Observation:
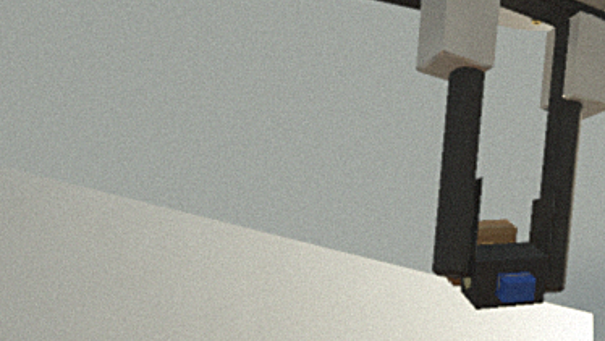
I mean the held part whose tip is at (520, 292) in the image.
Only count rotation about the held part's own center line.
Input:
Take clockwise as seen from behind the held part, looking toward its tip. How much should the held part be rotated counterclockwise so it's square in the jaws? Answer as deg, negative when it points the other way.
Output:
+14
